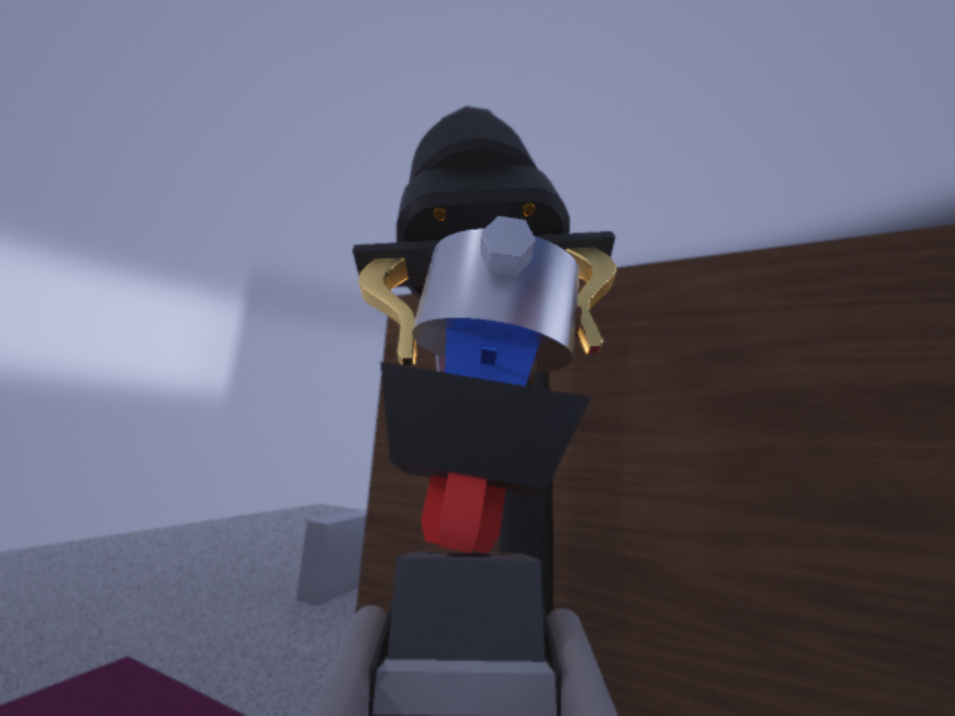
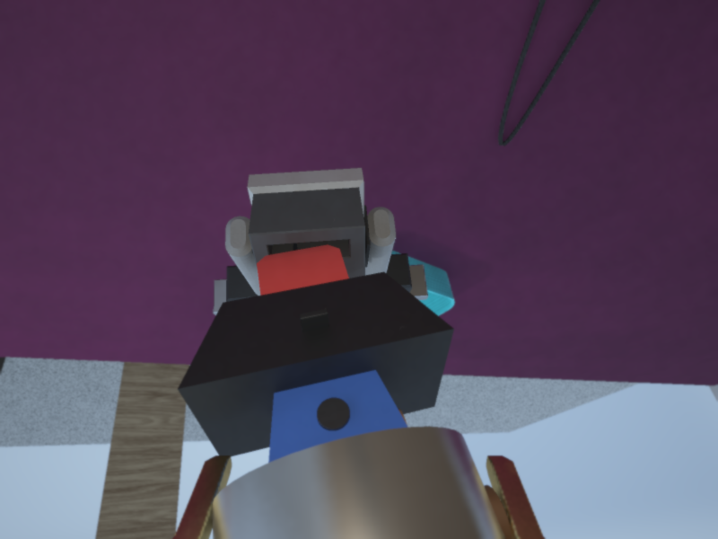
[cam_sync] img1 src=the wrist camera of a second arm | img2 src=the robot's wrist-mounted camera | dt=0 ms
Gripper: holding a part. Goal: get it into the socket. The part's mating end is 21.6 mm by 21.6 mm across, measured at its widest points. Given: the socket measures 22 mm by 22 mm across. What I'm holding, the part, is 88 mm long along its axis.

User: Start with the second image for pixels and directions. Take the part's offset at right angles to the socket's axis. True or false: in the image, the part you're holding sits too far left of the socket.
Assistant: True
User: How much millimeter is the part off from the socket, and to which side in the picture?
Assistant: 3 mm to the left
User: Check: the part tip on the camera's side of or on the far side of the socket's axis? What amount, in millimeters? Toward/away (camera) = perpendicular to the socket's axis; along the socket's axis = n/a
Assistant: Camera's side, 1 mm
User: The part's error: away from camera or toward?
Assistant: Toward the camera.
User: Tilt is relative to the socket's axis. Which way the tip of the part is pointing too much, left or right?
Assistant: It points too much to the left.
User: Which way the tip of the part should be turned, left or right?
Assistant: It should be turned to the right.
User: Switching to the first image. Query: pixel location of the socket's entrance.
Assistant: (468, 554)
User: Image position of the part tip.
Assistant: (456, 548)
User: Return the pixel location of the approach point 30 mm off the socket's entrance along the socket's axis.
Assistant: (471, 435)
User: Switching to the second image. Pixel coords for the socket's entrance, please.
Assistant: (312, 271)
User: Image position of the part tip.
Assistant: (300, 271)
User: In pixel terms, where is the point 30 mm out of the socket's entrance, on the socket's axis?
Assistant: (314, 360)
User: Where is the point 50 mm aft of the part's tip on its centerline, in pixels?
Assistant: (337, 442)
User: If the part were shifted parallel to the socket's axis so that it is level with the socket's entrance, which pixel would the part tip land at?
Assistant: (300, 268)
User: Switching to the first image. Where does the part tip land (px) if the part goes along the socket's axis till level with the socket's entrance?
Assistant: (455, 554)
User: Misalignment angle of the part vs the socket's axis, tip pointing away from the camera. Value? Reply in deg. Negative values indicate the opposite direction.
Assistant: 1
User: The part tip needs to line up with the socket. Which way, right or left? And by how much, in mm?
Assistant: Right, 3 mm
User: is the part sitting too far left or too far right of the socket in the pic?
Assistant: too far left
